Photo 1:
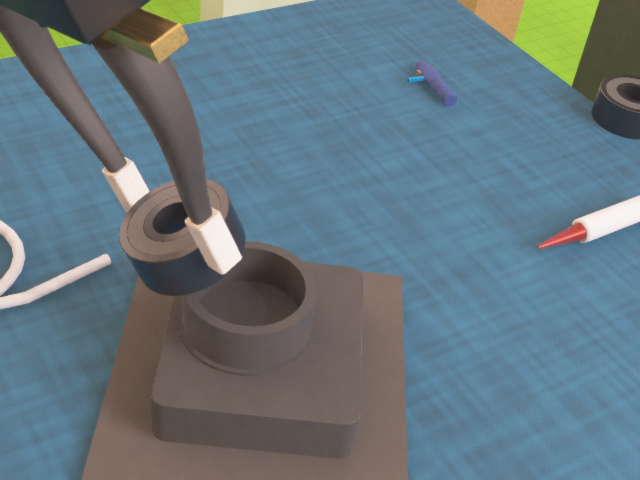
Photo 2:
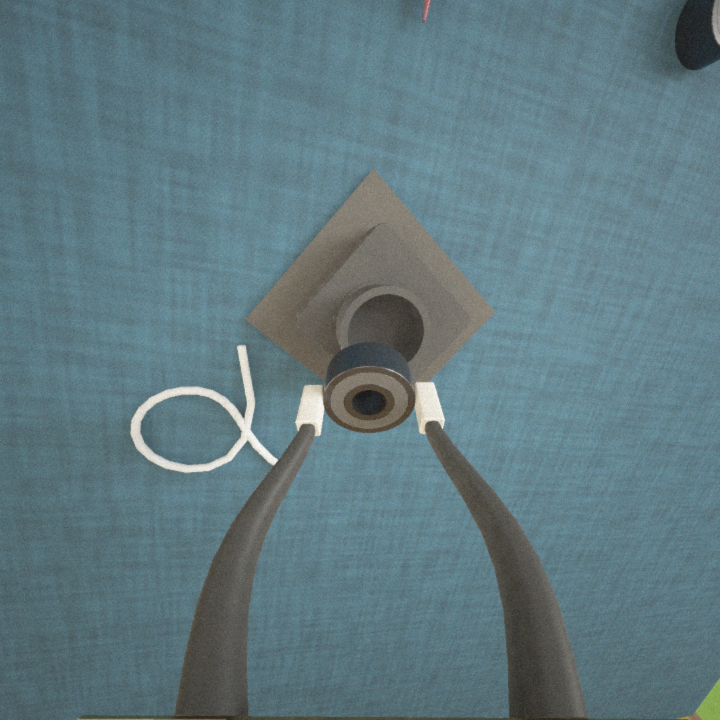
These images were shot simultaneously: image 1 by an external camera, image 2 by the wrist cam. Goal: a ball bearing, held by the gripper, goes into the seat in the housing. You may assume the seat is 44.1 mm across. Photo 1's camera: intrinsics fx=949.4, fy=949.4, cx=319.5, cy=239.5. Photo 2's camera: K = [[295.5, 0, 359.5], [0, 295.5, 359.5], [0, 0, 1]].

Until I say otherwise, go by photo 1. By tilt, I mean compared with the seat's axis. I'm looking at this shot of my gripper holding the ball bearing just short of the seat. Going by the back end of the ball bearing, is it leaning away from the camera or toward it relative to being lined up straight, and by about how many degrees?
Toward the camera, 4°

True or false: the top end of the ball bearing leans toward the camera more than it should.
True

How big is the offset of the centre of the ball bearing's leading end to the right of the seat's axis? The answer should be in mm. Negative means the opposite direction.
-23.0

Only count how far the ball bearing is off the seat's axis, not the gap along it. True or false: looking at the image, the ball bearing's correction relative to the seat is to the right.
True

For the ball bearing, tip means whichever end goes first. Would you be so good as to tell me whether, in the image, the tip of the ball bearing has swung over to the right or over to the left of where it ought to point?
It has swung 22° over to the right.

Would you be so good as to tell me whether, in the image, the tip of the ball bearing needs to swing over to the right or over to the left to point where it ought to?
It needs to swing 22° over to the left.
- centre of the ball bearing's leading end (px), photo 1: (191, 251)
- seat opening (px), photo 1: (250, 285)
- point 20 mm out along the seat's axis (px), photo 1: (253, 247)
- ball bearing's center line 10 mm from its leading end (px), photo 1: (182, 234)
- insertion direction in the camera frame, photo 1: [-0.10, 0.75, 0.65]
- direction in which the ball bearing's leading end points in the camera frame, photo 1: [0.27, 0.67, 0.69]
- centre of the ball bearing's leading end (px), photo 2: (368, 377)
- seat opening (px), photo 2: (386, 334)
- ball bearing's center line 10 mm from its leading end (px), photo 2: (368, 390)
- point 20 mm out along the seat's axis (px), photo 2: (397, 342)
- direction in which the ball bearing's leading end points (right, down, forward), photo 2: [0.01, -0.59, 0.80]
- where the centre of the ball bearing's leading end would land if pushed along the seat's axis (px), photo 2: (362, 367)
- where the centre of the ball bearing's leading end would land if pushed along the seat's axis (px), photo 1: (191, 283)

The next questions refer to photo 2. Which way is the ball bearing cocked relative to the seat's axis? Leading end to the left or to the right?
right

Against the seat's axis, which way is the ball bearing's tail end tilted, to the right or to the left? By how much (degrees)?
11° left
